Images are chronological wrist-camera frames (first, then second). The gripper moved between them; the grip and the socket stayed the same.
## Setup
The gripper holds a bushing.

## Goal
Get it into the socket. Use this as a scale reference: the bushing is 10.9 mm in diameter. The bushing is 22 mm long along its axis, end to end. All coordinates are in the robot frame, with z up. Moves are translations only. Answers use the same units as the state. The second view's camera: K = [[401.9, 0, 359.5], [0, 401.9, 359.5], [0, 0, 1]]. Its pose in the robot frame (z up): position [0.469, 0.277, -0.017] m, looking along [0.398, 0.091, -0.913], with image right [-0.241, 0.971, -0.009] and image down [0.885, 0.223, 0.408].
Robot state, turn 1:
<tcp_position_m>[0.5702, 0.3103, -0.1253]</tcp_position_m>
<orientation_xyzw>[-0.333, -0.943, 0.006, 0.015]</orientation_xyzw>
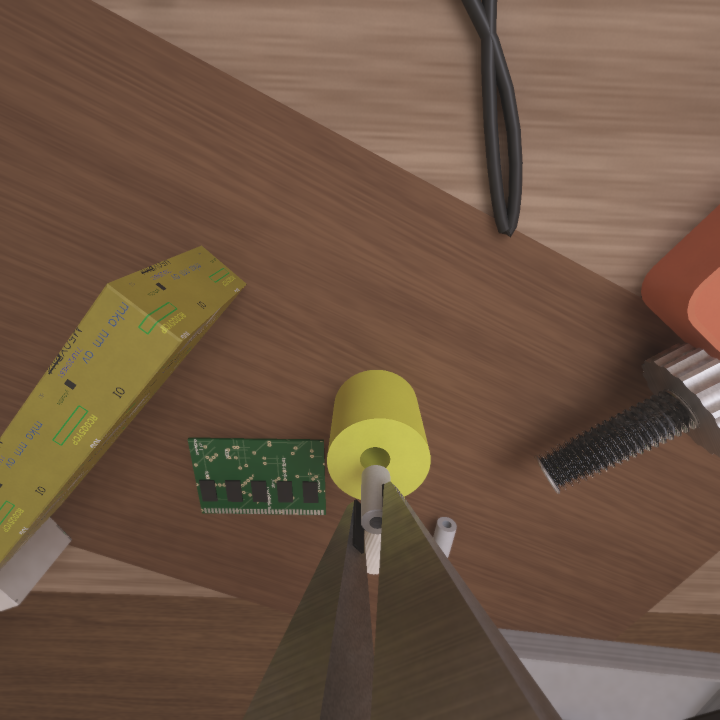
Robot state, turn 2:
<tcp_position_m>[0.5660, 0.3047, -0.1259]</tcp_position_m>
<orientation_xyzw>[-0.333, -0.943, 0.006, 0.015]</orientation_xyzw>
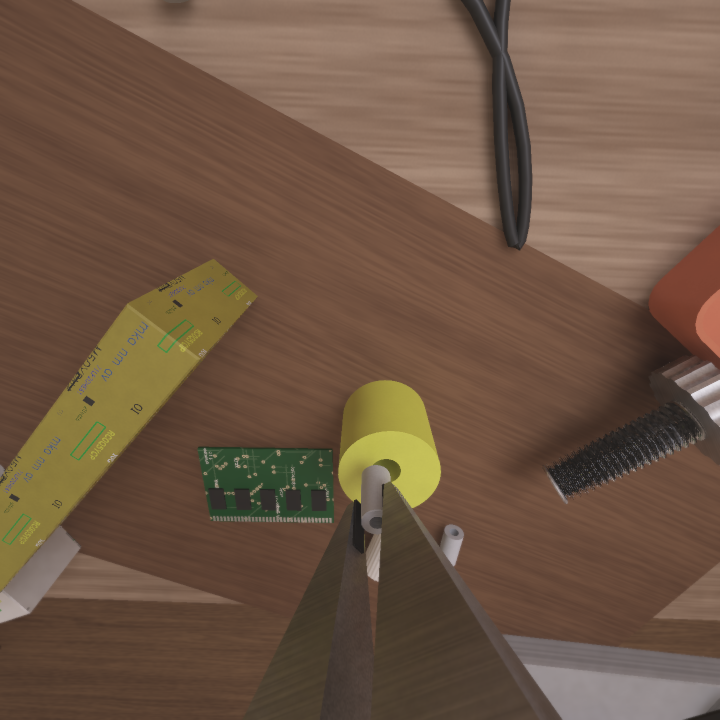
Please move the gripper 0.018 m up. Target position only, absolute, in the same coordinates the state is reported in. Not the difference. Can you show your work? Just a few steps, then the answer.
Now at [0.5660, 0.3047, -0.1259]
Move by [0.0000, 0.0000, 0.0180]
x: 0.5660 + 0.0000 = 0.5660
y: 0.3047 + 0.0000 = 0.3047
z: -0.1259 + 0.0180 = -0.1079
Answer: [0.5660, 0.3047, -0.1079]

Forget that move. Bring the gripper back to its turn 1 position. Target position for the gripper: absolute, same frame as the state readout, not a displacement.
[0.5702, 0.3103, -0.1253]
